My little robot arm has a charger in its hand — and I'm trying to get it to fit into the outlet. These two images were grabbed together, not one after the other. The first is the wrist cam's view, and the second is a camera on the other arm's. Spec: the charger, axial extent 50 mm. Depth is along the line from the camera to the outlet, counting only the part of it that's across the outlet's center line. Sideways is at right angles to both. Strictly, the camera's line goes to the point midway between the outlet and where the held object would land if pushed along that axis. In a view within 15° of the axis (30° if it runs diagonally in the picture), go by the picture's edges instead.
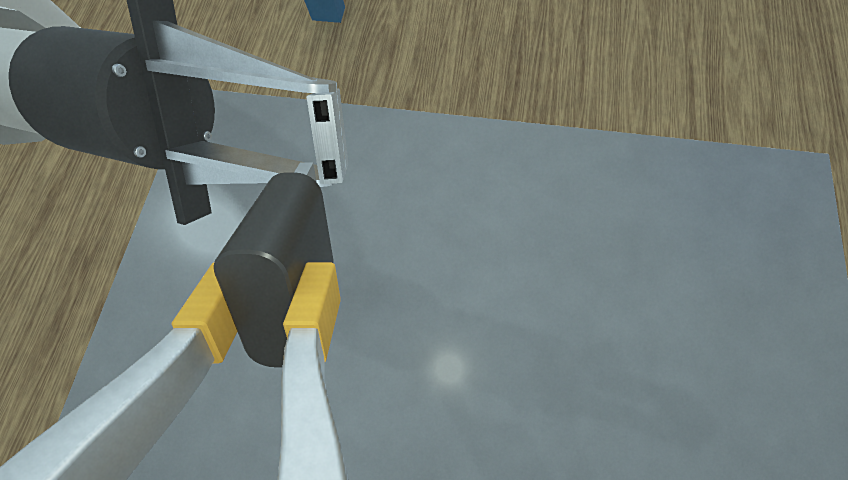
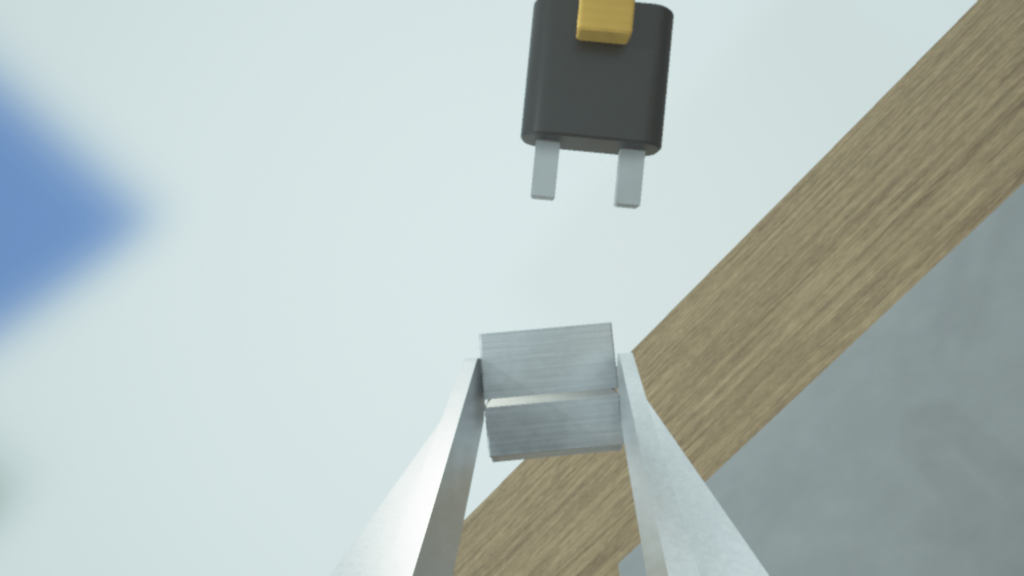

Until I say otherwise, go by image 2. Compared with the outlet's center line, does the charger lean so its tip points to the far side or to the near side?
Far side
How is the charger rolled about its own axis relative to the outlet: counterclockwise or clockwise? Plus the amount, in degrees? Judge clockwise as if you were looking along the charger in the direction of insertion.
2° clockwise
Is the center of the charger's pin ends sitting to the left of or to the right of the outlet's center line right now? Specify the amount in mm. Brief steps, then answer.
Tip at [584, 203], outlet at [544, 328]
Gap along the axis ≈ 31.4 mm
Pushed straight in, it lands at [596, 323]
Its miss has a component of 52.9 px right
Scale that way ≈ 3.94 px/mm
Offset = 52.9 / 3.94 = 13.4 mm
Answer: 13.4 mm right
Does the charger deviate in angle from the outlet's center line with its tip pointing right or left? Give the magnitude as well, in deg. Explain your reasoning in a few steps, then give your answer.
Tip at [584, 203]
30 mm back along its center line: [595, 89]
If it were straight, that would be at [573, 93]
The difference has a component of 22.2 px right
At about 3.82 px/mm, that's 22.2 / 3.82 = 5.8 mm
Its tail end leans asin(5.8 / 30) = 11° that way, so its tip points left
Answer: 11° left
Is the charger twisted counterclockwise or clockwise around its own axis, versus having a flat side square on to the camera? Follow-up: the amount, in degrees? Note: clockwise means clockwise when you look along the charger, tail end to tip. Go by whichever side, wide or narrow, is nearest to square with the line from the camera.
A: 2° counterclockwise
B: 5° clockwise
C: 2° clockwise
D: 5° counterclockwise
D
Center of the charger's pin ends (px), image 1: [314, 202]
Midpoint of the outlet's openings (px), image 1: [325, 141]
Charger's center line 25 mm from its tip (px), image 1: [294, 248]
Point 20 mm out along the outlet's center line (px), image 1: [317, 152]
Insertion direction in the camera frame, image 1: [-0.09, -0.42, 0.90]
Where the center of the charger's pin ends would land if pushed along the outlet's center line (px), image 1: [326, 175]
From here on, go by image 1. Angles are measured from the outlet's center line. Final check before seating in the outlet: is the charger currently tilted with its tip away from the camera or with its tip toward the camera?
It is tilted with its tip 12° toward the camera.
